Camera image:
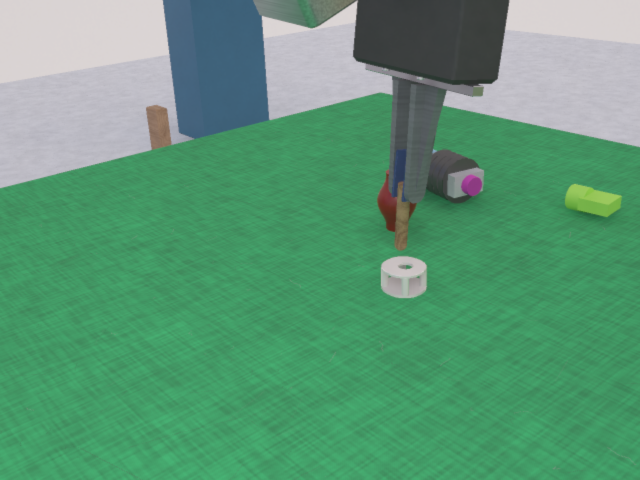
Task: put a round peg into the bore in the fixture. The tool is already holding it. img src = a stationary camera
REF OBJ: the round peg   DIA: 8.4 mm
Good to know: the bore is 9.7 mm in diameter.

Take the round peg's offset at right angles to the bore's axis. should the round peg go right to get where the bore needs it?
yes
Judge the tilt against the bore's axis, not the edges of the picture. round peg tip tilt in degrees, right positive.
-3
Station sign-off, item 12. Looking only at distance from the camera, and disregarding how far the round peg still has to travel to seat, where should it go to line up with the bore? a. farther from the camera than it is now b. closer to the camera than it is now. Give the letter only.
b
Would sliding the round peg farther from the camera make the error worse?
Yes
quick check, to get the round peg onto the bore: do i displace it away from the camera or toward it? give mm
toward the camera, 9.9 mm
